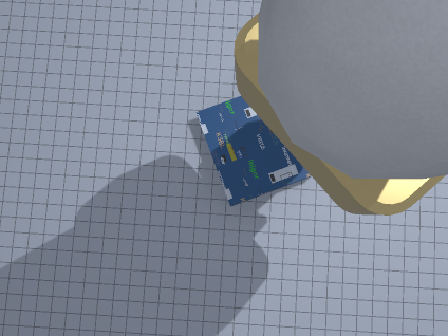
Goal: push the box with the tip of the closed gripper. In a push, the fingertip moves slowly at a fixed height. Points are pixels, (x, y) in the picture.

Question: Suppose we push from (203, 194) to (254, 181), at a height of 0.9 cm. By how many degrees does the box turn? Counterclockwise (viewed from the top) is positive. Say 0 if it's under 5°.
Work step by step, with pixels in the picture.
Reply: In the picture, it goes mostly right.
The center of mass is at (254, 145).
The push's line passes below the center of mass.
Pushing right, below the center of mass, turns it counterclockwise.
Answer: 28
